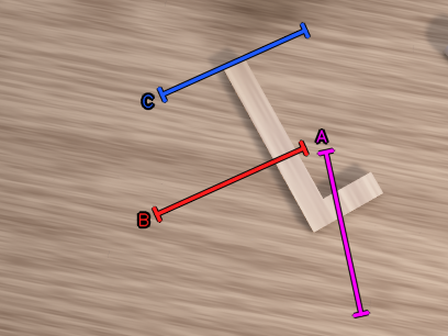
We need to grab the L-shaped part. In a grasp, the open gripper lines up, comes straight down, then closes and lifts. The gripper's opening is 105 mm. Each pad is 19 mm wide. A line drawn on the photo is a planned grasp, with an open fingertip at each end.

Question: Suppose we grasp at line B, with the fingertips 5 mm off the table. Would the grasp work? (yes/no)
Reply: yes
